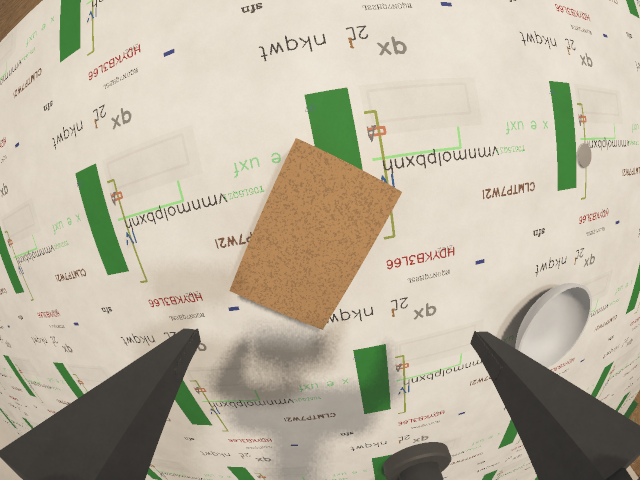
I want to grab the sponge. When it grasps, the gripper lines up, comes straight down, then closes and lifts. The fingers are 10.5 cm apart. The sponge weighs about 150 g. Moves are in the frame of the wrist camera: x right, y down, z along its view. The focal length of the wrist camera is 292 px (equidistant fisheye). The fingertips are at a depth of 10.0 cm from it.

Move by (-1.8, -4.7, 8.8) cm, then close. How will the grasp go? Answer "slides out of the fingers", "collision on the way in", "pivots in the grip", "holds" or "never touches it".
holds
